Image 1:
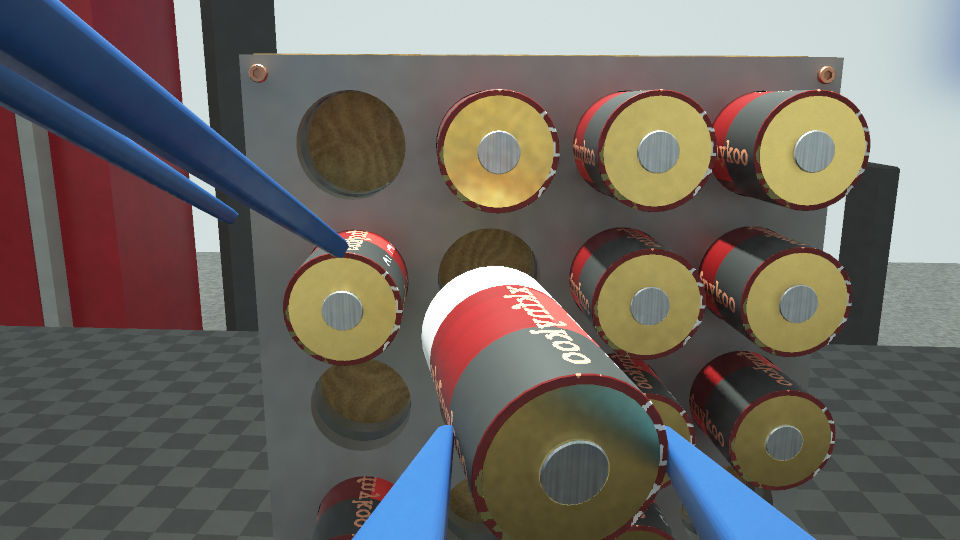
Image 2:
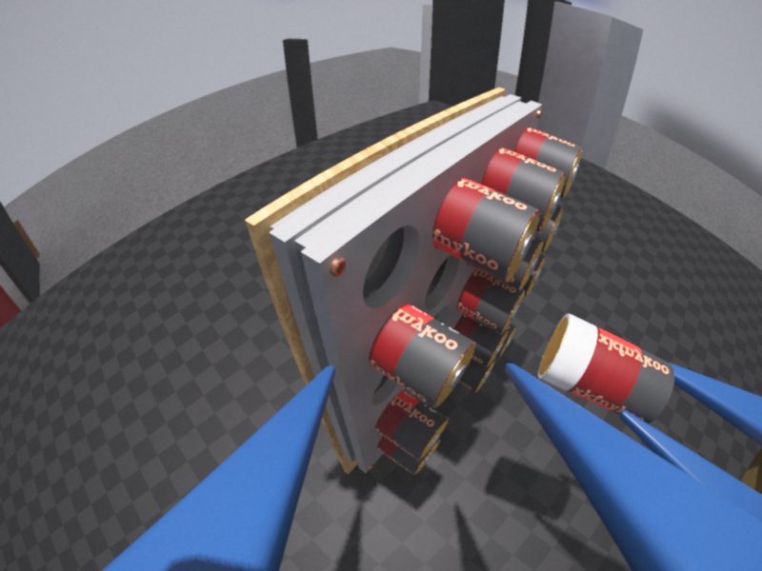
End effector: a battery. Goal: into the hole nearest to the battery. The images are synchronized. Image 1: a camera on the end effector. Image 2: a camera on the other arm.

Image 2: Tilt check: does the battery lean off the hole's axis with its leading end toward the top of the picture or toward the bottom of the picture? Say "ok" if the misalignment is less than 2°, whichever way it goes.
down
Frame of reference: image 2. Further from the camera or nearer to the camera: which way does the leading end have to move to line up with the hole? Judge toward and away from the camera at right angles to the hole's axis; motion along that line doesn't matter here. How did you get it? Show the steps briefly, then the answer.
Image 2: leading end at (553, 345), hole at (443, 281)
Image 1: leading end at (490, 332), hole at (489, 279)
Let g be the gap along the axis, d the offset away from image 2's camera, and s the offset downward in image 2
s ≈ 1.5 mm
In image 2 it looks 60.4 mm out along the axis: 0.95 g + 0.3 d = 60.4
In image 1 it looks 12.2 mm out along the axis: 0.25 g + 0.88 d + 0.41 s = 12.2
Solving: g = 65.3 mm, d = -5.4 mm
=> further
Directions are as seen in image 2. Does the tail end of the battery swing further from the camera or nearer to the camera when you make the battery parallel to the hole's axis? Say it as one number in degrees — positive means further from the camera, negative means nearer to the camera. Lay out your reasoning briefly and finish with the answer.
If it were straight, the battery would be seen about 93° from end-on
It's seen about 101° from end-on
Its tail end leans 101 - 93 = 8° further from the camera, so its leading end points nearer to the camera
=> -8
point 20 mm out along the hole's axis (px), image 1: (493, 294)
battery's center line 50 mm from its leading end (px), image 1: (552, 435)
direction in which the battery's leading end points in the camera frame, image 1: [-0.20, -0.28, 0.94]
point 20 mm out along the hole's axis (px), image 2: (476, 299)
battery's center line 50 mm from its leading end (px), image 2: (638, 385)
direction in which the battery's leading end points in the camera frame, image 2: [-0.87, -0.40, 0.29]
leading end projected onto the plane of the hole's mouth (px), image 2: (439, 282)
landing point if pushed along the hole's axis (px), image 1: (476, 271)
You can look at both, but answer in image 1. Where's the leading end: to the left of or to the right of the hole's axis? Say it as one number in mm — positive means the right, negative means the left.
-4.3
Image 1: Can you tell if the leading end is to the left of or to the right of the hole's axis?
left
